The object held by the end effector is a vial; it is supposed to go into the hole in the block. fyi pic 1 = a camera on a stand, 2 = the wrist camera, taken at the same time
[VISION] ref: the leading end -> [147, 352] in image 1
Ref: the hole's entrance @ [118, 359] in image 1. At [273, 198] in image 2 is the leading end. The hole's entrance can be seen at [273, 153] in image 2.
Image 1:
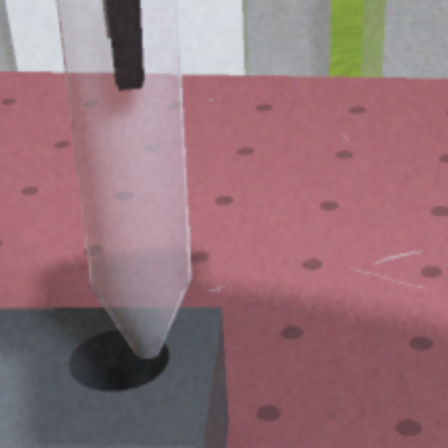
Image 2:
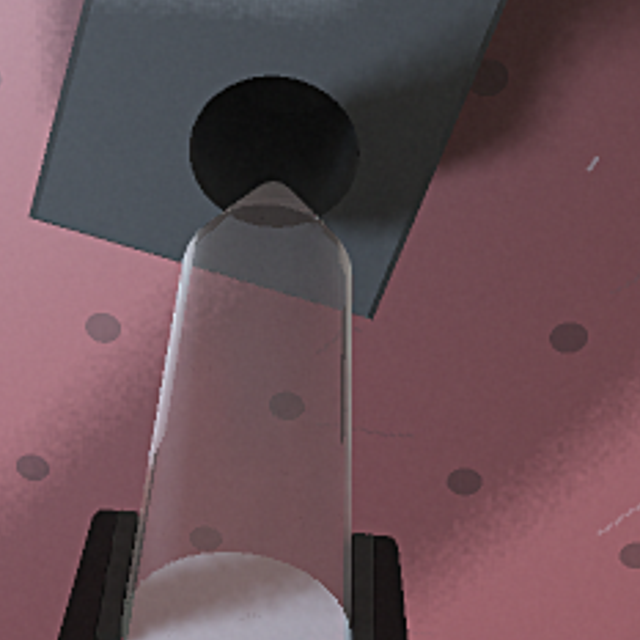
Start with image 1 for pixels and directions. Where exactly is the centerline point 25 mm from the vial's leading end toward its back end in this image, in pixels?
[138, 253]
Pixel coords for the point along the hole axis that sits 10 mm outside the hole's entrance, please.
[113, 322]
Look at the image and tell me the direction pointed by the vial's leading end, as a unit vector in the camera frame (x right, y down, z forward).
[0.08, 0.75, 0.65]
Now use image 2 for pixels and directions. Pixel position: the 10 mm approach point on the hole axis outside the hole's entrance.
[268, 190]
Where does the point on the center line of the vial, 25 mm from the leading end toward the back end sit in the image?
[264, 304]
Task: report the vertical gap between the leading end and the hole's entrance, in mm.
0.6
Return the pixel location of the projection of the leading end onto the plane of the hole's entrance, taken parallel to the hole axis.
[273, 196]
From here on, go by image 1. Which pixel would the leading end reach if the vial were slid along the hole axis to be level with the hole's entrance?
[147, 354]
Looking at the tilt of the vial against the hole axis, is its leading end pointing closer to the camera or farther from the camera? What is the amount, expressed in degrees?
1° closer
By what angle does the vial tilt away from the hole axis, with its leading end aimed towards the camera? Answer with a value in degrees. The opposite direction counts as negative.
1
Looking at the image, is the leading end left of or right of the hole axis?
right
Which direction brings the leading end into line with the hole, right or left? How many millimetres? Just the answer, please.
6.5 mm left
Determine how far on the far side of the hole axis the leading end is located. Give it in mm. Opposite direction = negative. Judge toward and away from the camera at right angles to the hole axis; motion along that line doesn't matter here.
0.5
